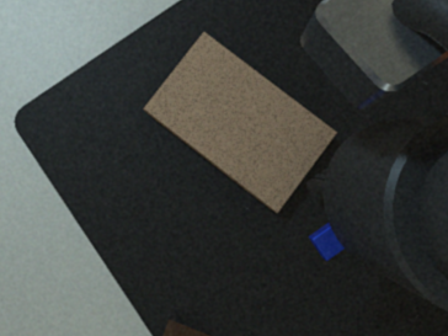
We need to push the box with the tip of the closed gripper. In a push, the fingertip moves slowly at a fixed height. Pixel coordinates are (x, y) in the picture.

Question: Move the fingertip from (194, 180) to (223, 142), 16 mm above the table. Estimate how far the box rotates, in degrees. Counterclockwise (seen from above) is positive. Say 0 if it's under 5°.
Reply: 0
